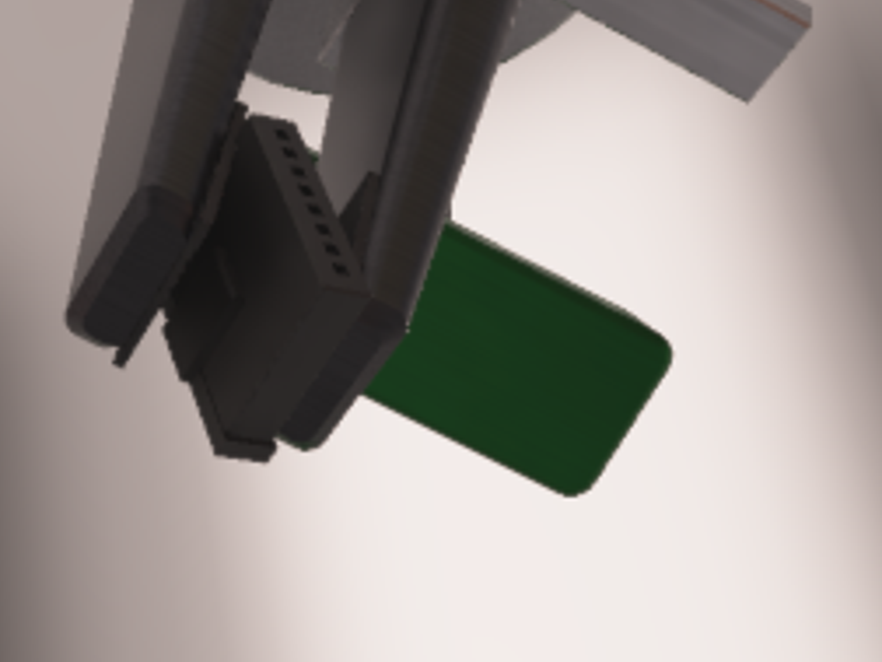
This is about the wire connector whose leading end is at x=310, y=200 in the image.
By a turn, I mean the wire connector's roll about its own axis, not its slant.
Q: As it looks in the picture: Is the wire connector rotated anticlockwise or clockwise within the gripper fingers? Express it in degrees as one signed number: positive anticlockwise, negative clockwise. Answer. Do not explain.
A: +27.1

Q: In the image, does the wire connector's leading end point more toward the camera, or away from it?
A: toward
